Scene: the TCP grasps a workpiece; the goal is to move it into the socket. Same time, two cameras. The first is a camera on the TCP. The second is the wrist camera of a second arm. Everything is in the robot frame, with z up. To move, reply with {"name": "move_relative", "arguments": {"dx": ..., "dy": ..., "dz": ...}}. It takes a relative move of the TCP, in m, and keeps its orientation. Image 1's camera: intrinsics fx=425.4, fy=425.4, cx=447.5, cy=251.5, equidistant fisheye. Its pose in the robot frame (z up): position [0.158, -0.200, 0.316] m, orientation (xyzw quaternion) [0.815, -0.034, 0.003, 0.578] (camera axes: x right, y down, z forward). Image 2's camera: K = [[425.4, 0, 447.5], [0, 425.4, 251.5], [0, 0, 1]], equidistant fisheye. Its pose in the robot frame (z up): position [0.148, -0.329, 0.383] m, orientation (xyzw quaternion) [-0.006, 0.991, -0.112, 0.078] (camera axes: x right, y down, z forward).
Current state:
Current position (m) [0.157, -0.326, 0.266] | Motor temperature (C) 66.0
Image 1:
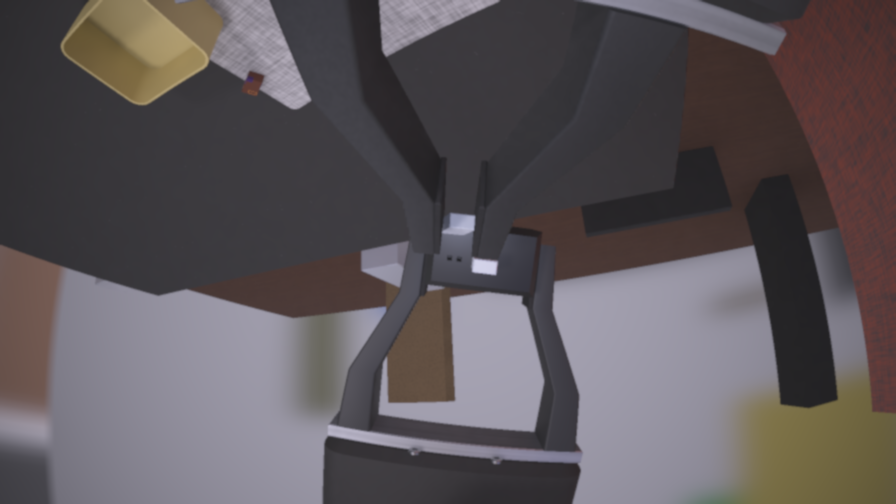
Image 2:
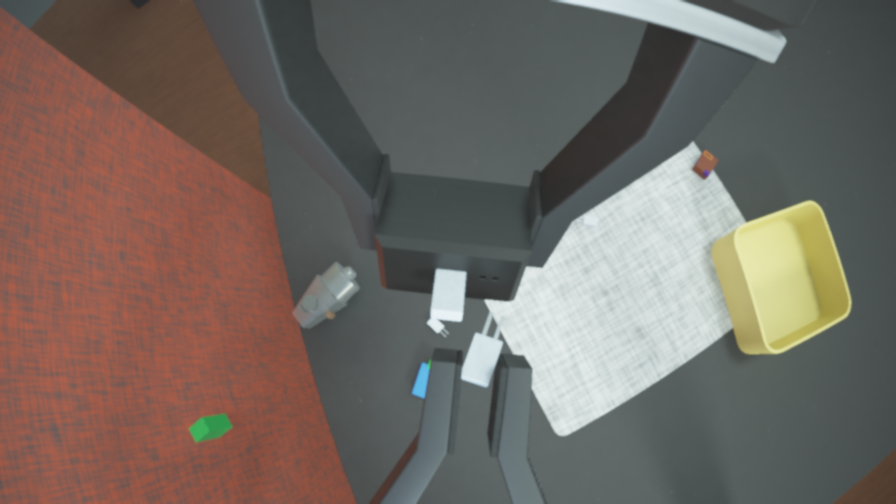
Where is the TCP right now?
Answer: [0.157, -0.326, 0.266]
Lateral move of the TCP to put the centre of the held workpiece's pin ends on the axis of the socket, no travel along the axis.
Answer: {"name": "move_relative", "arguments": {"dx": 0.002, "dy": -0.004, "dz": 0.010}}
